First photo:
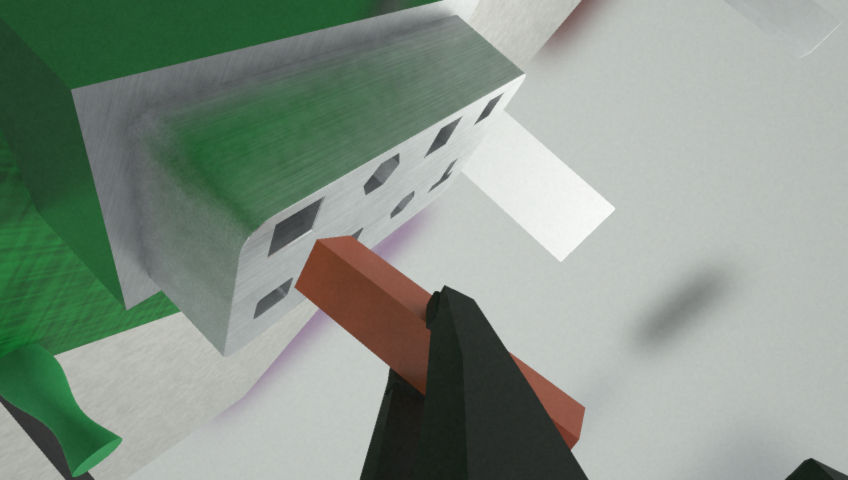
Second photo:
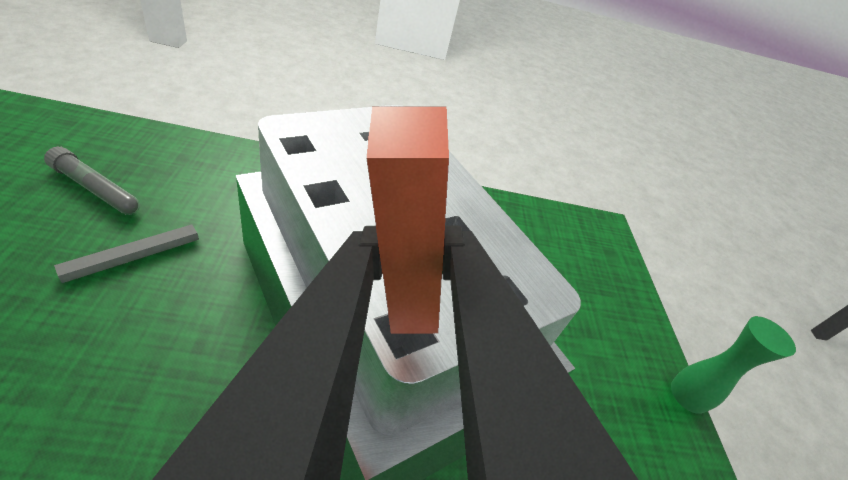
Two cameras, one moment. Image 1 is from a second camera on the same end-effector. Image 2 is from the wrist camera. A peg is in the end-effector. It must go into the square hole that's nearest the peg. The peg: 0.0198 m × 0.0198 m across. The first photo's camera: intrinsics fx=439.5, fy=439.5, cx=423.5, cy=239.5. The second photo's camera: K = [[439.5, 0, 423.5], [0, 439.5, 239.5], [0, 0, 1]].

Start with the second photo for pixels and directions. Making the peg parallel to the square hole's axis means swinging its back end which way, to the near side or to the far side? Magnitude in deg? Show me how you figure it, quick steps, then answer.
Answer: If it were straight, the peg would be seen about 37° from end-on
It's seen about 27° from end-on
Its back end leans 37 - 27 = 10° to the near side, so its tip points to the far side
=> Far side, 10 deg
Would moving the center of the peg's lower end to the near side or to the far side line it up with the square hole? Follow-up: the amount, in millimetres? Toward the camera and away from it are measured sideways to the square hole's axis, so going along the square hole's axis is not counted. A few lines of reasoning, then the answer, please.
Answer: The second photo: tip at (414, 312), square hole at (406, 330)
The first photo: tip at (323, 260), square hole at (295, 227)
Let g be the gap along the axis, d the offset away from the second photo's camera, and s the offset to the right in the second photo
s ≈ 1.1 mm
In the second photo it looks 8.3 mm out along the axis: 0.57 g + 0.82 d = 8.3
In the first photo it looks 14.9 mm out along the axis: 0.94 g + 0.32 d + 0.09 s = 14.9
Solving: g = 16.1 mm, d = -1.1 mm
=> Far side, 1.1 mm
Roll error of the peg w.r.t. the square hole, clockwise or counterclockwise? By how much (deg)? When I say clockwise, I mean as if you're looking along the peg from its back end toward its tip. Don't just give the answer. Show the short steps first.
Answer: Across its tip, its midline runs from (391, 312) to (437, 312)
Matched to the square hole, that would run from (394, 322) to (434, 302)
So it's rolled about 29° clockwise
=> Clockwise, 29 deg
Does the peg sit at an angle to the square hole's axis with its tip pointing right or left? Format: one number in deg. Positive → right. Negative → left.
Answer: 9
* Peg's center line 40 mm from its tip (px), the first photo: (409, 327)
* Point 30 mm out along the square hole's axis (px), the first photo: (353, 284)
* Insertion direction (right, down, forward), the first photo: [-0.72, -0.69, 0.11]
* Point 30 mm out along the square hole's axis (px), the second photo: (419, 289)
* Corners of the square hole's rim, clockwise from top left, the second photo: (374, 318), (415, 304), (438, 341), (396, 358)
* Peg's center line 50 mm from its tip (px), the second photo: (412, 243)
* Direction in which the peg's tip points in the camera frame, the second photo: [0.00, 0.60, 0.80]
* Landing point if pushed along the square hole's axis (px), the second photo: (408, 332)
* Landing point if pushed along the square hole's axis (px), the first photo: (292, 229)
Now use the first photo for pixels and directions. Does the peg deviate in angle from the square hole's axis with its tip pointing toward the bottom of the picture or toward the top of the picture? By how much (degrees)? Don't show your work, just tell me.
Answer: Down, 6 deg
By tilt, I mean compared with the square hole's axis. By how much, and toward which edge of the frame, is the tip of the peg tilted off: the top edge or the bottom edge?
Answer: 6° toward the bottom edge
